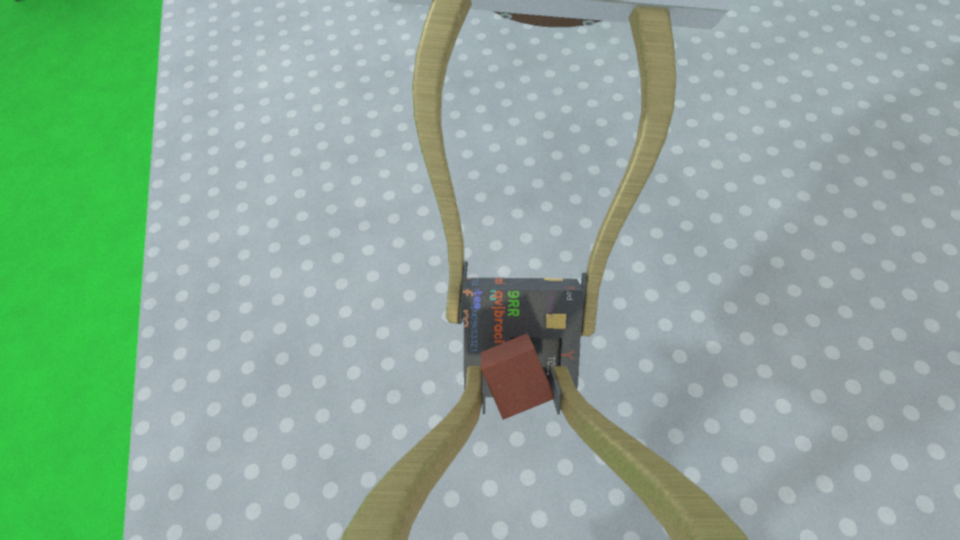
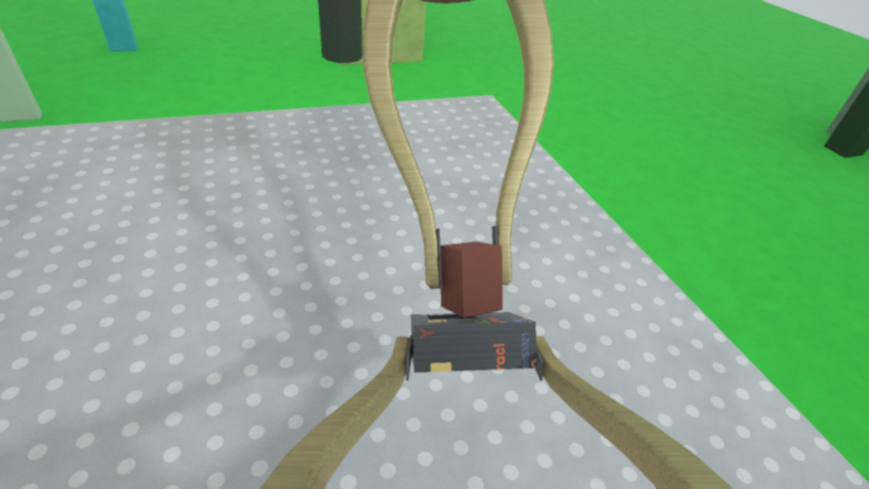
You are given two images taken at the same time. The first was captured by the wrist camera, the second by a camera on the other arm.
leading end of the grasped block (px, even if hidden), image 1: [513, 365]
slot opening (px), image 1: [535, 361]
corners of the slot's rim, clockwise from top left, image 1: [510, 337], [562, 338], [560, 385], [509, 384]
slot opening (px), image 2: [451, 316]
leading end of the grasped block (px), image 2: [471, 309]
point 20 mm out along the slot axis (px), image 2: [450, 266]
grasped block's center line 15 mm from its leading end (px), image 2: [470, 272]
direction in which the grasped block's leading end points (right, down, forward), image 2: [0.03, 0.99, 0.16]
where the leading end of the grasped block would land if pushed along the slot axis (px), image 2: [471, 315]
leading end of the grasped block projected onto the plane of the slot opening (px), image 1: [513, 362]
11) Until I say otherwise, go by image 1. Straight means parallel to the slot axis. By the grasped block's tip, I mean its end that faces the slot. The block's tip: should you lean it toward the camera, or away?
toward
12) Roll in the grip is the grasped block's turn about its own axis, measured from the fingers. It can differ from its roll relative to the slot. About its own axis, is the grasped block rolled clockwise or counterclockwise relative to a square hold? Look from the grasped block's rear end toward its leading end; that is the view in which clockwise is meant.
counterclockwise
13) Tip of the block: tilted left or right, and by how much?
Left by 3°
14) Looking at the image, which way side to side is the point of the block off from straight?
Left
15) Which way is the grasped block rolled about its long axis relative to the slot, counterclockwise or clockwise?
counterclockwise
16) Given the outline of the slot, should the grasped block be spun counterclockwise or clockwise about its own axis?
clockwise
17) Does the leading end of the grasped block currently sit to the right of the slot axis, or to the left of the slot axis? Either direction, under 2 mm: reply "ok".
left
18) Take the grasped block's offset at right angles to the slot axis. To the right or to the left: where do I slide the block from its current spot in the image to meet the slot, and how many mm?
To the right, 8.0 mm
